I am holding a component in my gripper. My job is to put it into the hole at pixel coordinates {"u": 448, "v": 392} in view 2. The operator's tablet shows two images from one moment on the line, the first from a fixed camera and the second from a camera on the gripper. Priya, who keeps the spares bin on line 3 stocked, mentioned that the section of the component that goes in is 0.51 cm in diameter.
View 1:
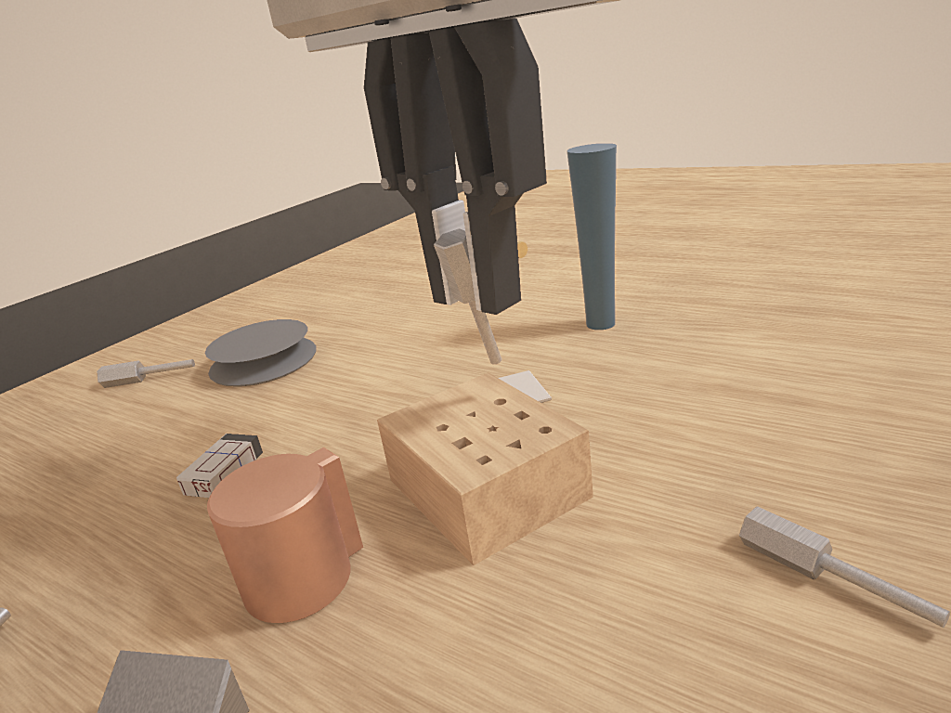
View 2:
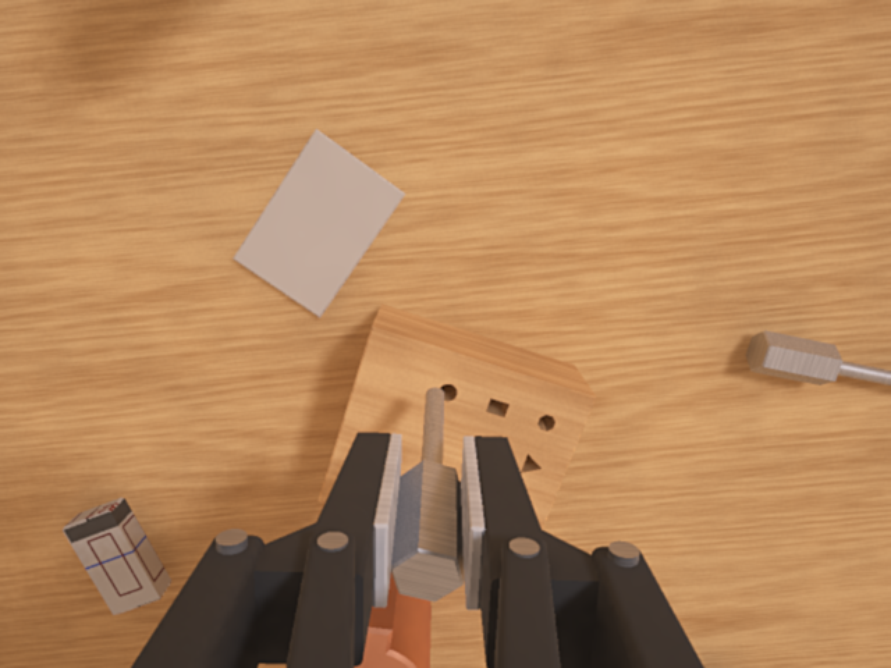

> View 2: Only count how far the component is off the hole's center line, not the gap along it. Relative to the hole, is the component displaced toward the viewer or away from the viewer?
Toward the viewer
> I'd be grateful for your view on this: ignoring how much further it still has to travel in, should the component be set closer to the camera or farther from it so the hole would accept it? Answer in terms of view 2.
farther
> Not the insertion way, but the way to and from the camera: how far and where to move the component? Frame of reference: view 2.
5 mm farther from the camera
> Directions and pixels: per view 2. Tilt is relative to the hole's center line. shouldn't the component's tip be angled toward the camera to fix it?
no
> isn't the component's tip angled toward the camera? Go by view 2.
yes
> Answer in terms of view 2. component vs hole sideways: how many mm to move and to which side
4 mm, right
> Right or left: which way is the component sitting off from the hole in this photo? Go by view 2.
left
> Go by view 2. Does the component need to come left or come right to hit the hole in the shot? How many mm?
Right, 4 mm
